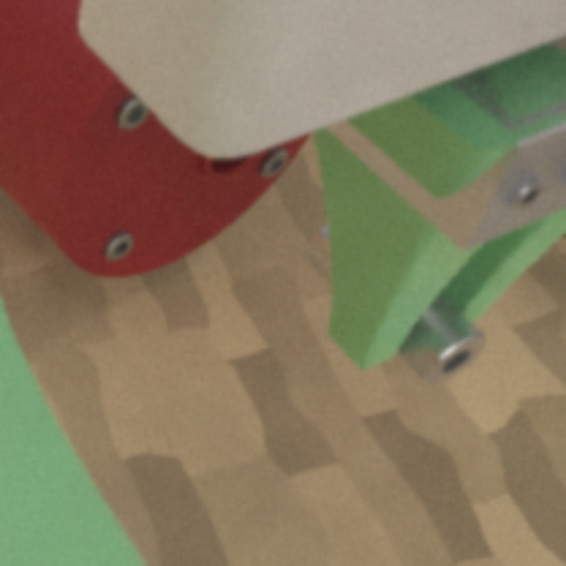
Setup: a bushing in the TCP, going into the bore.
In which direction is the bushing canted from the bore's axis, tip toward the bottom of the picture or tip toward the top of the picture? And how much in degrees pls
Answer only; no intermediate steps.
4° up
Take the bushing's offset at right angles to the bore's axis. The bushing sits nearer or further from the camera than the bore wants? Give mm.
Further, 2 mm.
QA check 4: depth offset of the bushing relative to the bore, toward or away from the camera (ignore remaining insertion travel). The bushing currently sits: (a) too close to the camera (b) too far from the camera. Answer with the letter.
b
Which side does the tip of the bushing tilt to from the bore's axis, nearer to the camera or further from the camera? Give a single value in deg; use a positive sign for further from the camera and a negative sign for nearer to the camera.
4
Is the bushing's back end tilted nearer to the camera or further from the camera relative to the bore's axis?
nearer
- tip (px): (332, 239)
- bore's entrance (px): (237, 147)
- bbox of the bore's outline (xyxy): [211, 119, 262, 174]
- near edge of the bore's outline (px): (224, 136)
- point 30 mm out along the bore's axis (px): (355, 243)
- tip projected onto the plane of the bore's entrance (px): (235, 159)
